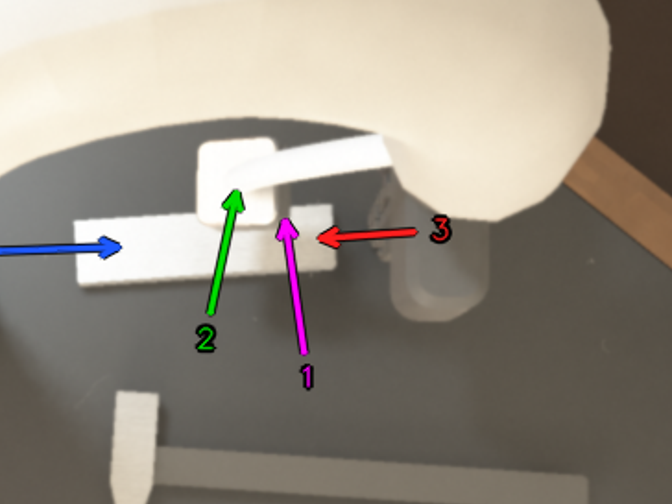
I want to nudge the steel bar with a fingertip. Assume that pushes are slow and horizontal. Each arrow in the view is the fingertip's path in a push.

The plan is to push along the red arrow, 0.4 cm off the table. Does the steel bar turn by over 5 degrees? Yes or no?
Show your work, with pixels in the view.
The push goes from (413, 232) to (321, 238).
In the view, it goes mostly left.
The center of mass is at (204, 245).
The push's line passes through the center of mass.
Pushing left, through the center of mass, slides it with almost no turn.
Answer: No
